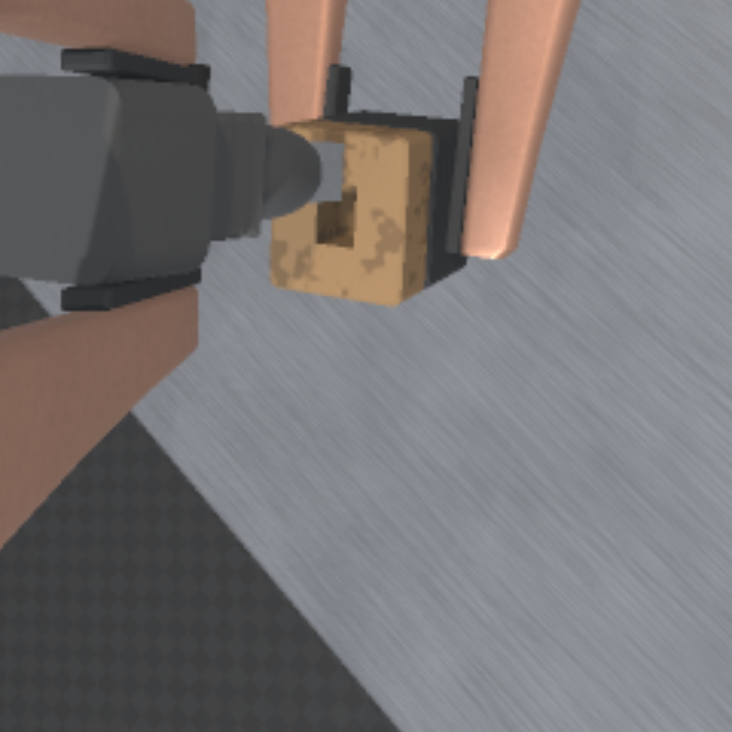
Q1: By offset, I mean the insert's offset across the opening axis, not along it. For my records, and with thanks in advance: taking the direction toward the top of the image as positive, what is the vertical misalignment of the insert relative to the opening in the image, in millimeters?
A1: +5.2 mm
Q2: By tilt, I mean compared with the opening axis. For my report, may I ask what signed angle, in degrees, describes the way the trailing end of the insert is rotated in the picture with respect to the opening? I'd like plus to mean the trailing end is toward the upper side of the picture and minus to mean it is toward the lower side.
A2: +7.3°
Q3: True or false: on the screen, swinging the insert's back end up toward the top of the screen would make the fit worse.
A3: True
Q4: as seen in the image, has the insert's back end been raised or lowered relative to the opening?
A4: it's been raised.
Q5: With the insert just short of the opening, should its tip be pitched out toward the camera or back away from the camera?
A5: Back away from the camera
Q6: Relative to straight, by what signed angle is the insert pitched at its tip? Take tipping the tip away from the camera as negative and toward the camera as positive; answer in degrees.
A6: +2.1°
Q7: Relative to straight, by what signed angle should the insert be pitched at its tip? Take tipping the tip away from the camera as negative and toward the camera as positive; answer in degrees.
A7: -2.1°
